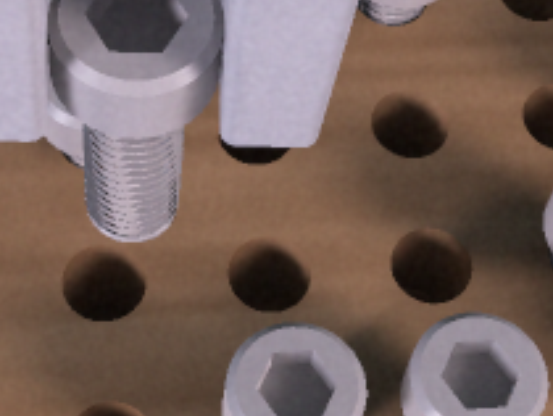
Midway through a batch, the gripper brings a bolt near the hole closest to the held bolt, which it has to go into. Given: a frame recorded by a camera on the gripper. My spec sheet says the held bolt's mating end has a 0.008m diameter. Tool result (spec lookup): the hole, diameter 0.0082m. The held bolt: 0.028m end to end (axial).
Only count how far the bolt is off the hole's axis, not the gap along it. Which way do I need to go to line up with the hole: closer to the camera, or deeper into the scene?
Deeper into the scene.

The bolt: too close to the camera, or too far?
Too close

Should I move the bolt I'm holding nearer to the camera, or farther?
I should move it farther.

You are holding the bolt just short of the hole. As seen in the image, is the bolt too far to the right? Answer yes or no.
Yes
